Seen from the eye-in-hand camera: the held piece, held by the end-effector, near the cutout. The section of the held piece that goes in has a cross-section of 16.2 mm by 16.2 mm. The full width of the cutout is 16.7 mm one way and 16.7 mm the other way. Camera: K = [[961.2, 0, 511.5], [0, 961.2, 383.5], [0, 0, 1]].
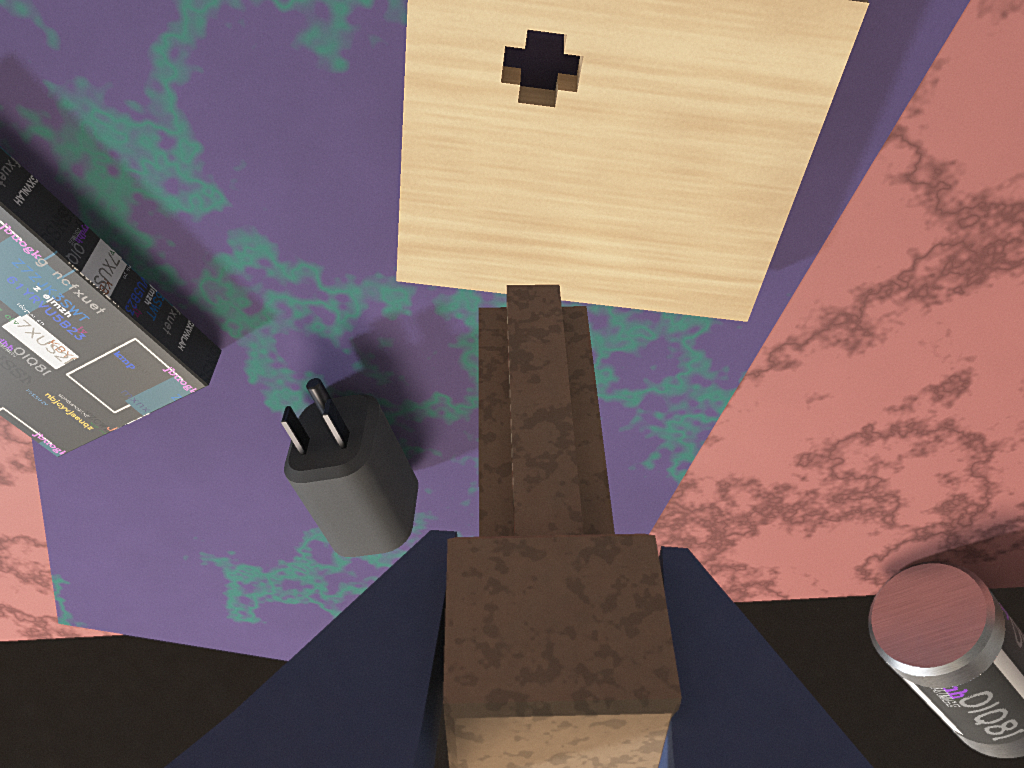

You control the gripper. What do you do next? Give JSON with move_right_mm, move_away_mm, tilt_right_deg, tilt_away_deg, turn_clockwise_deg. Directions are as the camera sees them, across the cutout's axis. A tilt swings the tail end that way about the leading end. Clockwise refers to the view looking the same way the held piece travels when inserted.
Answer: {"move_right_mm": 0.0, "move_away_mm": -0.2, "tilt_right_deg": -4, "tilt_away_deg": 0, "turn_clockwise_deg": 6}
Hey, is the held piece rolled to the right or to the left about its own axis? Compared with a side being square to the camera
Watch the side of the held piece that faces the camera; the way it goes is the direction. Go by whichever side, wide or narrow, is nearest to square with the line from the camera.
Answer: Right
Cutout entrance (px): (541, 69)
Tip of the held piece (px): (532, 326)
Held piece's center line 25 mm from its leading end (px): (539, 449)
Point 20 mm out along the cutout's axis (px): (539, 116)
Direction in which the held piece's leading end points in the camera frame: [-0.03, -0.70, 0.71]
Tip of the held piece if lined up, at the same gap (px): (532, 325)
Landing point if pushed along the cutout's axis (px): (541, 70)
